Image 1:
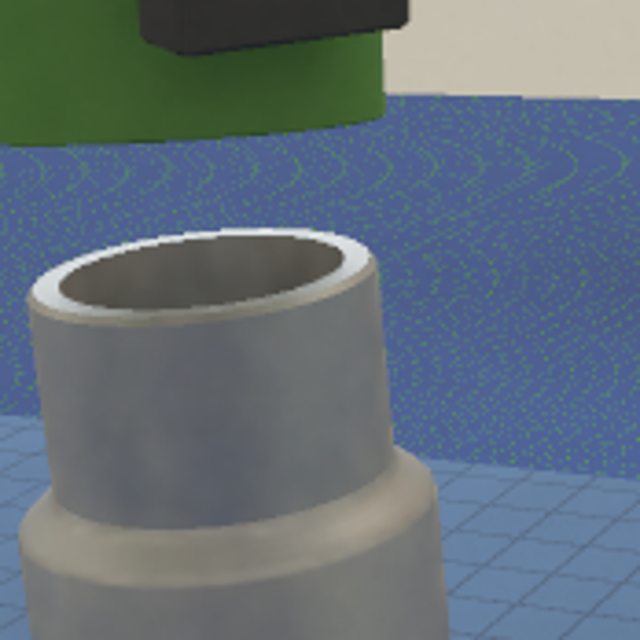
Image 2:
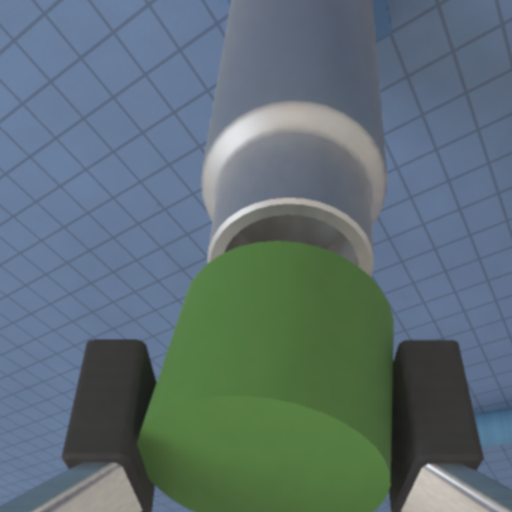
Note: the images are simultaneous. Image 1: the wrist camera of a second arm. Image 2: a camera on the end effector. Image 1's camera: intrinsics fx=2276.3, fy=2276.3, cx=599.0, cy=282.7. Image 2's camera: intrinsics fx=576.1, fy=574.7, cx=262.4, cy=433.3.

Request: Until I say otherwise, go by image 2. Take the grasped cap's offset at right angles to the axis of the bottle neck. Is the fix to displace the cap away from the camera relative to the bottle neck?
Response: No
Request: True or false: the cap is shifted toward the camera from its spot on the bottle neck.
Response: False
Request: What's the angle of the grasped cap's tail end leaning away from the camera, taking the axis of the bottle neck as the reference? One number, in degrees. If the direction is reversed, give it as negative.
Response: -5
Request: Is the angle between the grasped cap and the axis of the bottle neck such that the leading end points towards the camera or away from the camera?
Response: Away
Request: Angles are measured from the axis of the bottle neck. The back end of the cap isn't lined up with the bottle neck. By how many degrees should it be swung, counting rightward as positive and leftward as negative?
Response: +5°
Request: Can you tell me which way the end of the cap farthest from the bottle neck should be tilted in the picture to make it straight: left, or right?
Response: Right
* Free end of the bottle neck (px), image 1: (202, 270)
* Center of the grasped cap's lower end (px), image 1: (175, 126)
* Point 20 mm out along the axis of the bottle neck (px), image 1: (176, 43)
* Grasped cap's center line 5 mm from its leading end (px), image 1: (171, 68)
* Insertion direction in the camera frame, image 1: [0.06, 0.96, 0.26]
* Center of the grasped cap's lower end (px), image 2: (286, 329)
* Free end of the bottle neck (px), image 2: (289, 271)
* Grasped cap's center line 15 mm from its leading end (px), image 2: (275, 395)
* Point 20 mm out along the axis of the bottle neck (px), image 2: (285, 357)
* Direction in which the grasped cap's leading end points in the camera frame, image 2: [0.15, -0.81, 0.57]
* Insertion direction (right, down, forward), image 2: [0.06, -0.86, 0.51]
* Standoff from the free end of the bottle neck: 13.0 mm
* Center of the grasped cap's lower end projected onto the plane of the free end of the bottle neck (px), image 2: (289, 275)
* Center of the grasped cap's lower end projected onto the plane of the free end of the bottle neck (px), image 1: (192, 272)
